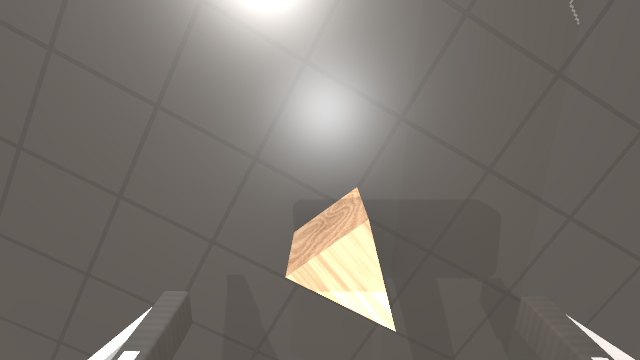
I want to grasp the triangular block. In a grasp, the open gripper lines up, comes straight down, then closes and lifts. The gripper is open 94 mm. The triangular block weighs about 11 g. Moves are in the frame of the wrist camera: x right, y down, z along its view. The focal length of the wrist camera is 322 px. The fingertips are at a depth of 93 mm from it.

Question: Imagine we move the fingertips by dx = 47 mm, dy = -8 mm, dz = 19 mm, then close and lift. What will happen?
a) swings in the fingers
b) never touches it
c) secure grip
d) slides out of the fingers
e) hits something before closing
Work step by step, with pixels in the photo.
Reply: Open fingertips: [349, 264] and [621, 267]
Their height above the table: 18 mm
Way in: a finger hits the triangular block at [351, 301].
Answer: e
